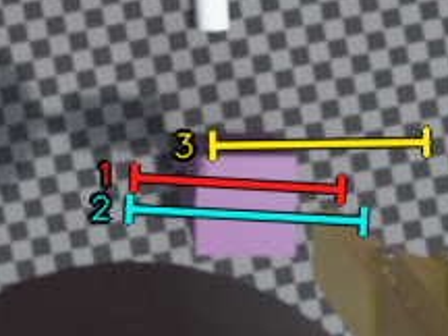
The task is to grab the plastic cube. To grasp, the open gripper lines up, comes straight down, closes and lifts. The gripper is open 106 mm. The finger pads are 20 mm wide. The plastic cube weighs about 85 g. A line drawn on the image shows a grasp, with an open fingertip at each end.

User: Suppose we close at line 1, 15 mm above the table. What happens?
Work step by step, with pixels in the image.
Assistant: Open fingertips: (134, 177) and (341, 189)
Way in: clear.
The fingers overlap it by 31 mm from their tips.
Width at the pads: 46 mm
Once gripped, the pads press on it head-on.
Weight: about 85 g
Center of mass: (236, 189), 1 mm horizontally from the middle of where it's gripped
The pads can hold that.
Answer: It's held firmly, and lifts cleanly.
